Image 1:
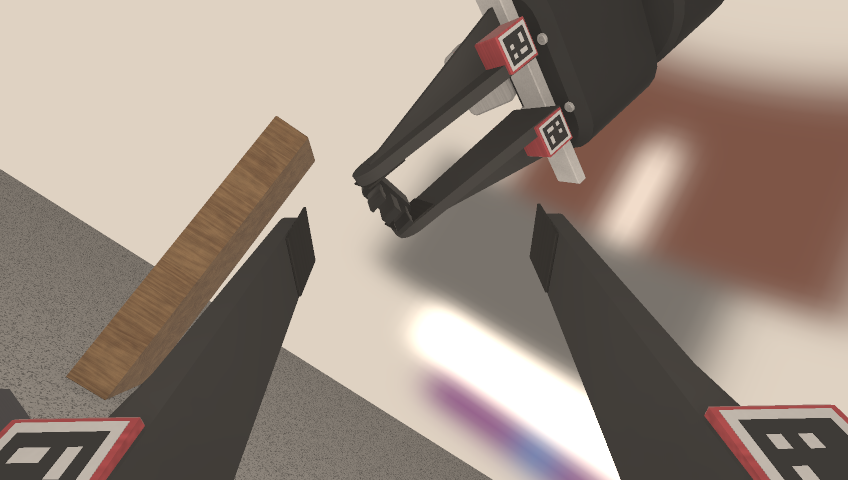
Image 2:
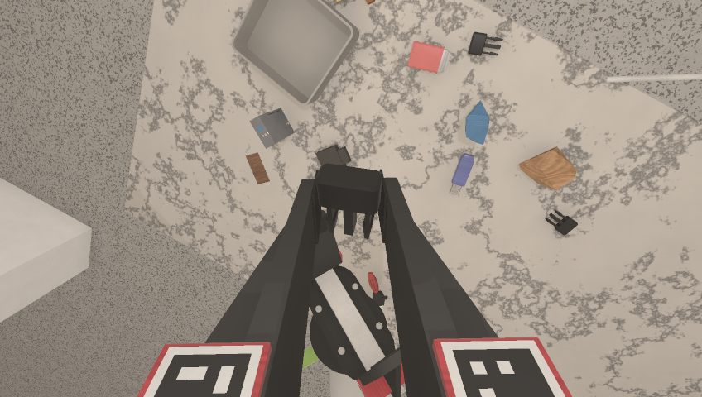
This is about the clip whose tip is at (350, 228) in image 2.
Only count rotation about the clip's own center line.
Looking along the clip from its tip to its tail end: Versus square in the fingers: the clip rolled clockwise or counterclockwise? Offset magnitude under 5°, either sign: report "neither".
Counterclockwise
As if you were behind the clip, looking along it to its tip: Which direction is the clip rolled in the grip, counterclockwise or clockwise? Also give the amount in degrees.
Clockwise, 13°
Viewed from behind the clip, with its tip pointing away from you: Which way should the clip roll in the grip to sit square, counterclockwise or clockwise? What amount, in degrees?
Counterclockwise, 13°
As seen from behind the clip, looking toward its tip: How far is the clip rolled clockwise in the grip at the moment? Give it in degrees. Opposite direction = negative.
13
